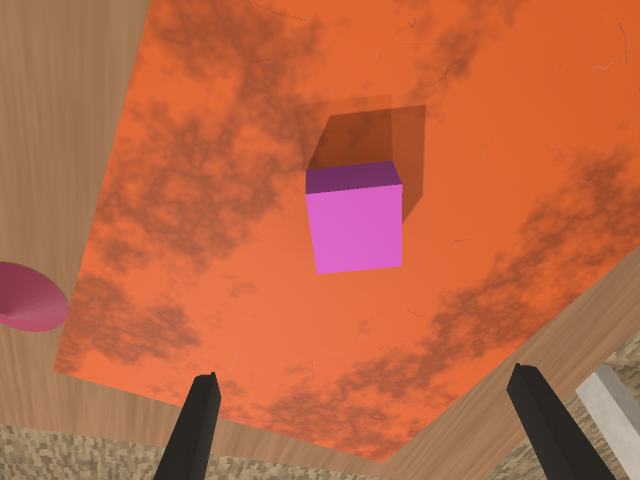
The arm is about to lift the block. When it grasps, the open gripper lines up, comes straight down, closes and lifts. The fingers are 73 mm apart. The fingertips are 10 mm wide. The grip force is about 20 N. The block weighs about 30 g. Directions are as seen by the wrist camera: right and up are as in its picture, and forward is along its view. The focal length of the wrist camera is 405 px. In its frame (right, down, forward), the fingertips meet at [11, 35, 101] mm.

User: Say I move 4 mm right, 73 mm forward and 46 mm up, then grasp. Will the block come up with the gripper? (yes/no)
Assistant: yes

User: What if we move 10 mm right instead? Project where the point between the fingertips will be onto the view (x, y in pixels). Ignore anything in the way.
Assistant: [405, 380]

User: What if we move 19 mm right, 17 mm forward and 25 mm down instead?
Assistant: [421, 446]

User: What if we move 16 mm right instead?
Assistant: [429, 380]
